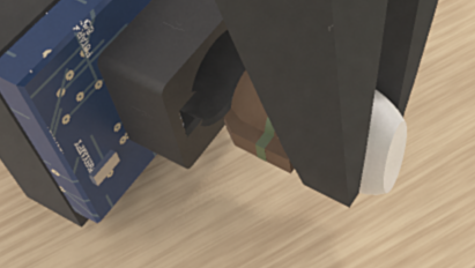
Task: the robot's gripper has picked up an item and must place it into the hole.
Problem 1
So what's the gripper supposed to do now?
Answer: It's lined up and straight, so slide it straight in.
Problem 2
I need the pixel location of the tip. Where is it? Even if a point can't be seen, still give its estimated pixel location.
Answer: (251, 90)
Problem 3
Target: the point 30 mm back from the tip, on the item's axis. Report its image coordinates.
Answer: (373, 148)
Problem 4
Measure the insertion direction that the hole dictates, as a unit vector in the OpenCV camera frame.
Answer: [-0.87, -0.43, 0.24]
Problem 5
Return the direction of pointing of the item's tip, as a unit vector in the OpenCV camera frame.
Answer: [-0.87, -0.43, 0.23]
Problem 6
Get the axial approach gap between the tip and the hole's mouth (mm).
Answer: 7.3 mm
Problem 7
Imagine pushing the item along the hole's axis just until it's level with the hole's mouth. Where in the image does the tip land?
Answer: (223, 76)
